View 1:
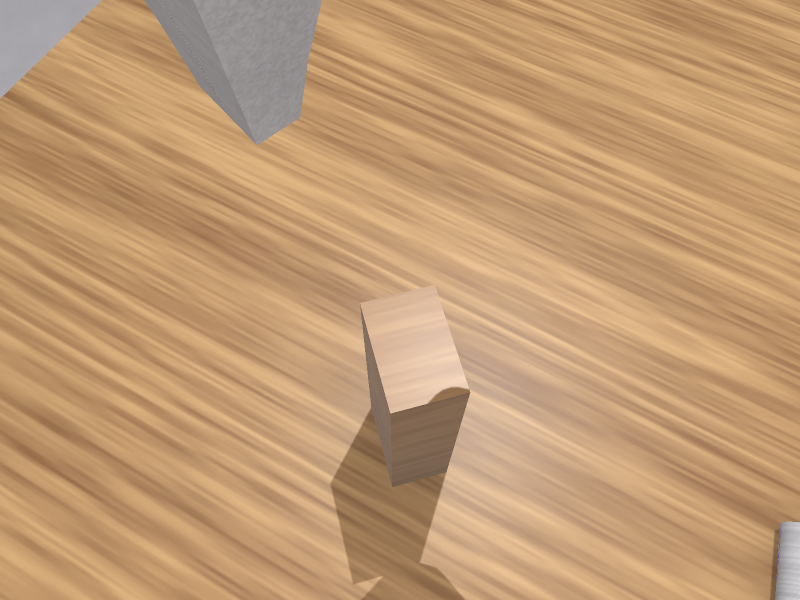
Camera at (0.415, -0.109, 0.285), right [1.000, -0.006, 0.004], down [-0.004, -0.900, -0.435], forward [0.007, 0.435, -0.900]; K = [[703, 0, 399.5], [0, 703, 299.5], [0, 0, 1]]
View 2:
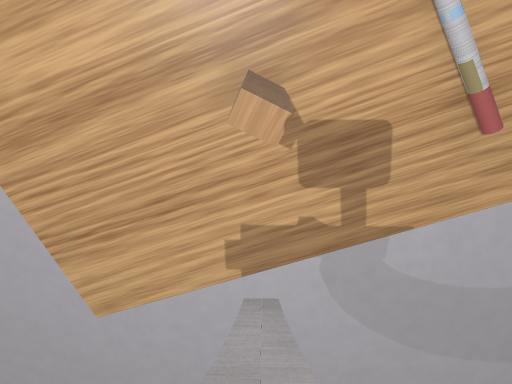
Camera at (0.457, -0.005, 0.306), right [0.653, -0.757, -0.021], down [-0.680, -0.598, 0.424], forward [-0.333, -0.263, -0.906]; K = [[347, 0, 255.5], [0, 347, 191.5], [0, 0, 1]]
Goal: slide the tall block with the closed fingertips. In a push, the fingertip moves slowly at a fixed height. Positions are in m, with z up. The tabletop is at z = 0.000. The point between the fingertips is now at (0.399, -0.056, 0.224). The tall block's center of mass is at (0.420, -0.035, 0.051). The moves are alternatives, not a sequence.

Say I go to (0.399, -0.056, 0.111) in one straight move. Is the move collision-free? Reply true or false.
true

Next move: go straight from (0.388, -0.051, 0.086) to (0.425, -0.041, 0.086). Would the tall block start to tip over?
Yes

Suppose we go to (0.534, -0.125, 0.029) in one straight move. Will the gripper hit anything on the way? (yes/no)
no

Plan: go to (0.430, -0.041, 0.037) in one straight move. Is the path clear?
No.

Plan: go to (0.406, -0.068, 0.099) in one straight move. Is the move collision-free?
Yes.
